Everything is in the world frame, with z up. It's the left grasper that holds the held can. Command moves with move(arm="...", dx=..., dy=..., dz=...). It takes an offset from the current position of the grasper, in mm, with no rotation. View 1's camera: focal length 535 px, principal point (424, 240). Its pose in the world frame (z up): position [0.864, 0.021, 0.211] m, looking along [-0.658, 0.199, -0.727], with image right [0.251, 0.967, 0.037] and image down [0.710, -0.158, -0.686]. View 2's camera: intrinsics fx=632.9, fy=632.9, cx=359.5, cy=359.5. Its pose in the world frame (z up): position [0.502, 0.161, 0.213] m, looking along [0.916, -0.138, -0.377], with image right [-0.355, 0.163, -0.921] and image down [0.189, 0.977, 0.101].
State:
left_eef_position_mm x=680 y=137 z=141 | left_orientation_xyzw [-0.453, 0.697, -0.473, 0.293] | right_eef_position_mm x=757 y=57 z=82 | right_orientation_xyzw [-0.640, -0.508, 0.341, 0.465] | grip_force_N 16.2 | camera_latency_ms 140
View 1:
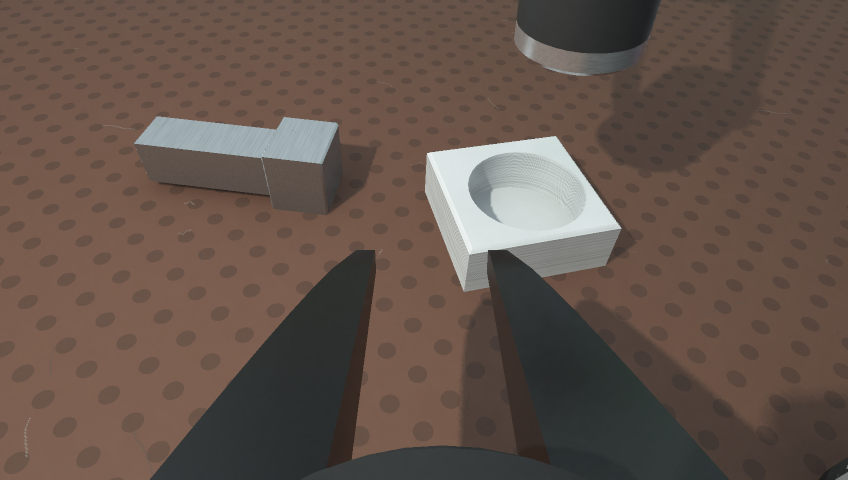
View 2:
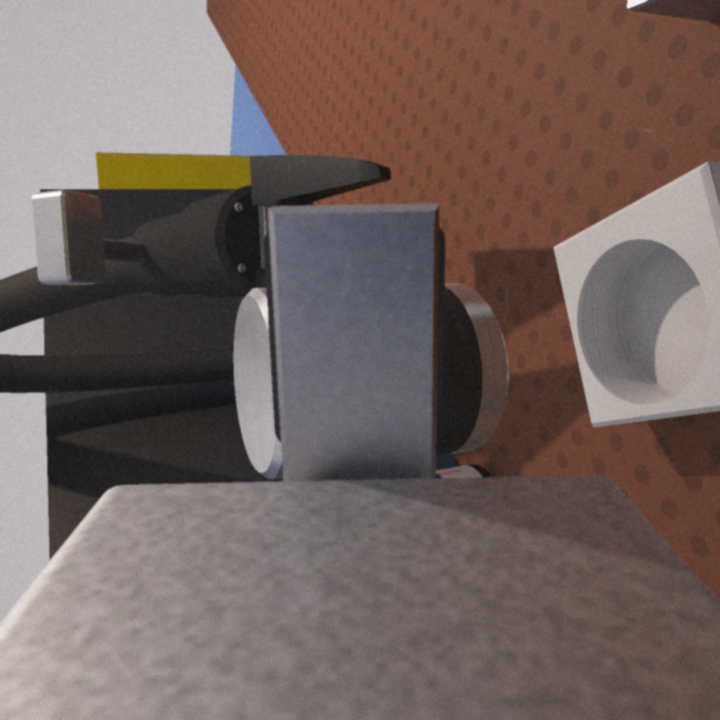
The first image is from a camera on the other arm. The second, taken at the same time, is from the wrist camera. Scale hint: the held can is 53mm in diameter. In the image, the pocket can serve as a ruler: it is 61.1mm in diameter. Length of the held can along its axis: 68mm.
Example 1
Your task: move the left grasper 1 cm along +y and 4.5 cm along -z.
move(arm="left", dx=0, dy=10, dz=-45)
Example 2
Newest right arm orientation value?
[-0.640, -0.508, 0.341, 0.465]
